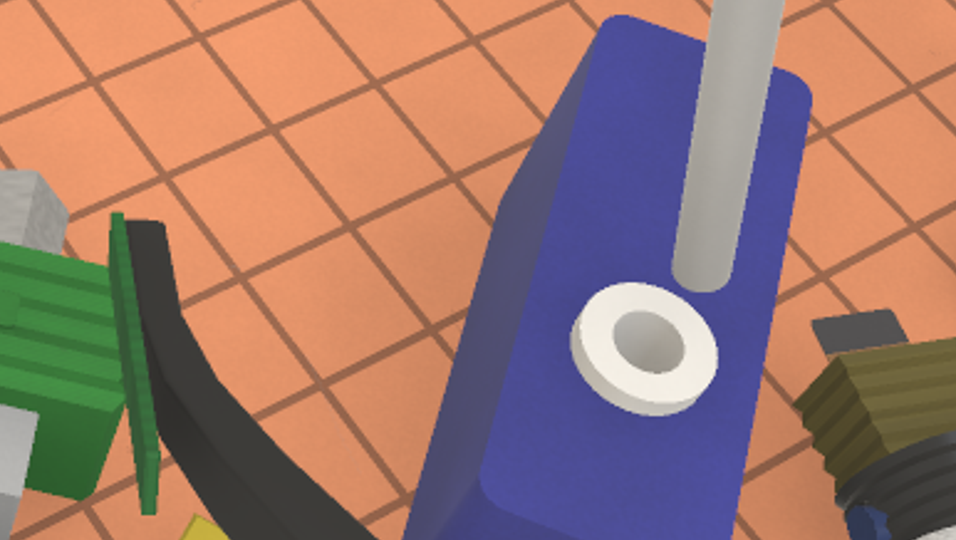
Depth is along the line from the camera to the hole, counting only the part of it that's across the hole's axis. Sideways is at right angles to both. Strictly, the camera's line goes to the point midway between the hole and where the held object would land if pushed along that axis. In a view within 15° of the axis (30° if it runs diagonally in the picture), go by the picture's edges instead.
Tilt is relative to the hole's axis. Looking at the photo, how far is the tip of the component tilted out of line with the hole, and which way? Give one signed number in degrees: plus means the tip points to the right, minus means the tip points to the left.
14°

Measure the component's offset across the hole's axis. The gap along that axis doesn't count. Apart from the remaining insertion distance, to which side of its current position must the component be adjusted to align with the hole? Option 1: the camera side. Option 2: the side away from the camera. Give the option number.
1

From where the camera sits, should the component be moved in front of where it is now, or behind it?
in front

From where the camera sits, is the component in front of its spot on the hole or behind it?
behind
